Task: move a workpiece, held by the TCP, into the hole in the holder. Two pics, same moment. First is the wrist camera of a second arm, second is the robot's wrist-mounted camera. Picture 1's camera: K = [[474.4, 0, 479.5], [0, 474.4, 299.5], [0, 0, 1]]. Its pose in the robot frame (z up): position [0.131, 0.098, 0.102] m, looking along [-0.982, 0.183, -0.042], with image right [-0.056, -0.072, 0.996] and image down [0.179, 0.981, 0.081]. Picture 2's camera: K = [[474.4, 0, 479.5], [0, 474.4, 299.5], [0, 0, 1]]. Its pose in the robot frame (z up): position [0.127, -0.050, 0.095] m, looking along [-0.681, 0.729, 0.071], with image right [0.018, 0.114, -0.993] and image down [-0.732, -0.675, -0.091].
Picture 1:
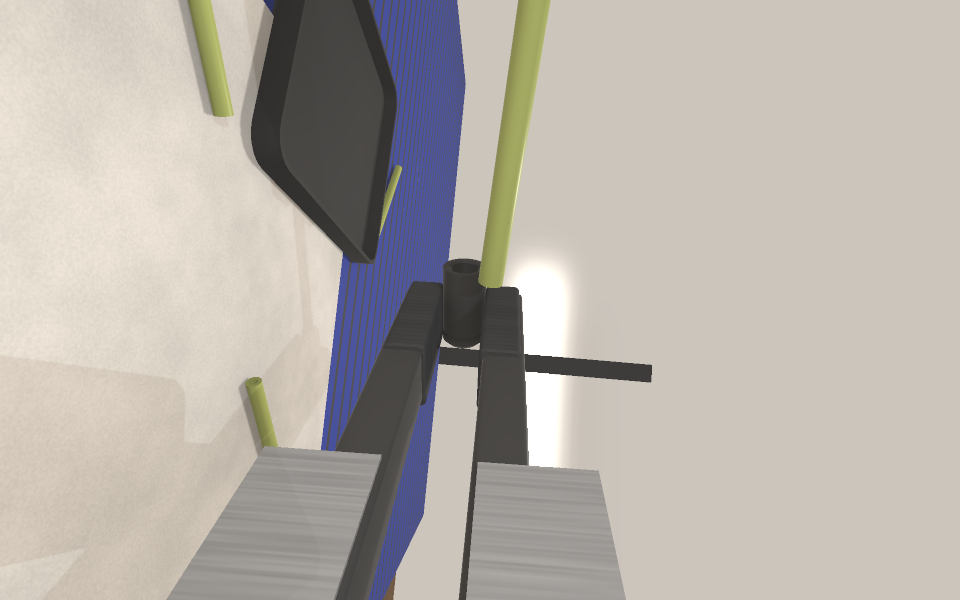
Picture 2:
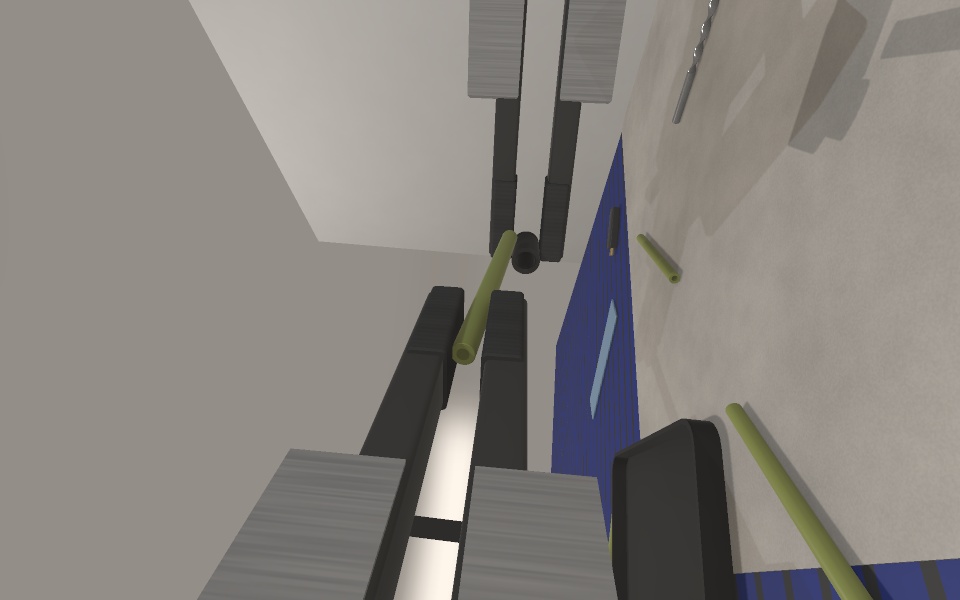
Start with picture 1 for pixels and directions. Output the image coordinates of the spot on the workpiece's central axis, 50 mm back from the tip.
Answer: (523, 69)

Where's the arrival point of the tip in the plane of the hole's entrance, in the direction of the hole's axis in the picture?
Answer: (490, 284)

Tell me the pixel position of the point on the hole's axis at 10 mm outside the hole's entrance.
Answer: (465, 232)

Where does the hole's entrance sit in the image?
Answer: (465, 266)

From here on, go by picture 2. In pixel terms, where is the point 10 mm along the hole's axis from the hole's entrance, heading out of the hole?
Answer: (525, 270)

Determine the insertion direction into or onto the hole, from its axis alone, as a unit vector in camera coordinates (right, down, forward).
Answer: [0.09, -0.44, 0.89]

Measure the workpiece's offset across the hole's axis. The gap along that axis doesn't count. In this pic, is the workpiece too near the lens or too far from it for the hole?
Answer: Too near

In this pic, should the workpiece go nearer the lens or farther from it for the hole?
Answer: Farther

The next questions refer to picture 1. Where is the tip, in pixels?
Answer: (490, 282)

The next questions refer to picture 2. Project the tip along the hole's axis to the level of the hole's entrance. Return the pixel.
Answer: (509, 237)

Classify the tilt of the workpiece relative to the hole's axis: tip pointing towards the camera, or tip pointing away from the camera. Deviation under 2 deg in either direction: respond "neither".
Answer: neither

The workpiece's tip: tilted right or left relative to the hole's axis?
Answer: Right

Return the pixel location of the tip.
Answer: (509, 237)

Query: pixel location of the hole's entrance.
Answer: (525, 261)

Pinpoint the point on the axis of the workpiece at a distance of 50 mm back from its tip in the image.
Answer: (490, 284)
